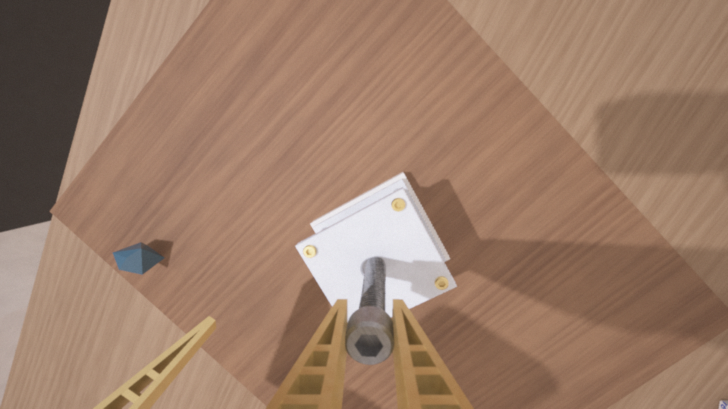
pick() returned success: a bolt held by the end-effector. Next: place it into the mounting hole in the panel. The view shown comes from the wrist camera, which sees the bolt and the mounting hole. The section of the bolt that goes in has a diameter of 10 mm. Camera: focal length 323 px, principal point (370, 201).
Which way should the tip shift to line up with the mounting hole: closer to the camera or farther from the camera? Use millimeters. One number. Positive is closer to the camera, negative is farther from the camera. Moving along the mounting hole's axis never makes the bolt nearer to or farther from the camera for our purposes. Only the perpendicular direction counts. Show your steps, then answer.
Tip at (375, 265), mounting hole at (372, 269)
Gap along the axis ≈ 0.4 mm
Pushed straight in, it lands at (375, 265)
Its miss has a component of 4.6 px closer to the camera
Scale that way ≈ 1.95 px/mm
Offset = 4.6 / 1.95 = 2.4 mm
Answer: -2.4
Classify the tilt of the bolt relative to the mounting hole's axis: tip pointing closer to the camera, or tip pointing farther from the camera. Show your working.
Tip at (375, 265)
50 mm back along its center line: (370, 329)
If it were straight, that would be at (366, 323)
The difference has a component of 5.2 px farther from the camera
At about 2.74 px/mm, that's 5.2 / 2.74 = 1.9 mm
Its back end leans asin(1.9 / 50) = 2° that way, so its tip points closer to the camera
Answer: closer
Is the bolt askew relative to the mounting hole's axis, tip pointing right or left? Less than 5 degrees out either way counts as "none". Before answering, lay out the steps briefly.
Tip at (375, 265)
50 mm back along its center line: (370, 329)
If it were straight, that would be at (366, 323)
The difference has a component of 5.3 px right
At about 3.04 px/mm, that's 5.3 / 3.04 = 1.7 mm
Its back end leans asin(1.7 / 50) = 2° that way, so its tip points left
Answer: none
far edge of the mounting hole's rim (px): (370, 279)
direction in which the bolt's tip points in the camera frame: [0.05, -0.23, 0.97]
